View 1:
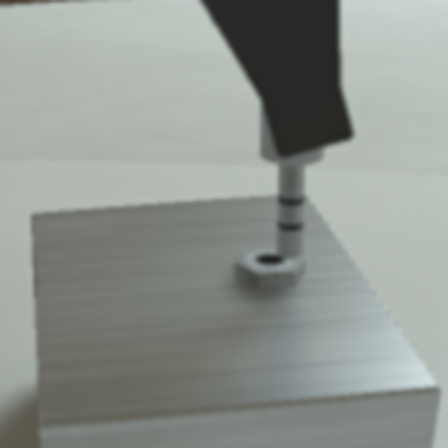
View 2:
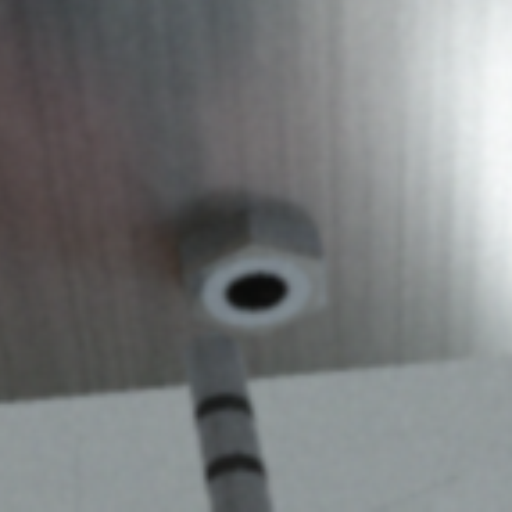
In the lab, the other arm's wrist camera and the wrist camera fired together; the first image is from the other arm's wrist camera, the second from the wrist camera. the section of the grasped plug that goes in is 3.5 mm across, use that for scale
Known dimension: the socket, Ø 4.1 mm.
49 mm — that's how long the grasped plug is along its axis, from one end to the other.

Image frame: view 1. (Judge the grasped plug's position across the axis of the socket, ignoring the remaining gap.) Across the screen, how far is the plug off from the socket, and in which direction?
3 mm to the right
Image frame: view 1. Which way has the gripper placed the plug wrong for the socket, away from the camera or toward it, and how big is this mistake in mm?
Toward the camera, 3 mm.
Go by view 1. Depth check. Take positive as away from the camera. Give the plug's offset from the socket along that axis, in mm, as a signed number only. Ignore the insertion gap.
-3
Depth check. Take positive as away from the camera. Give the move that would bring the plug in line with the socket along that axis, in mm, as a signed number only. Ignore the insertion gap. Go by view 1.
+3
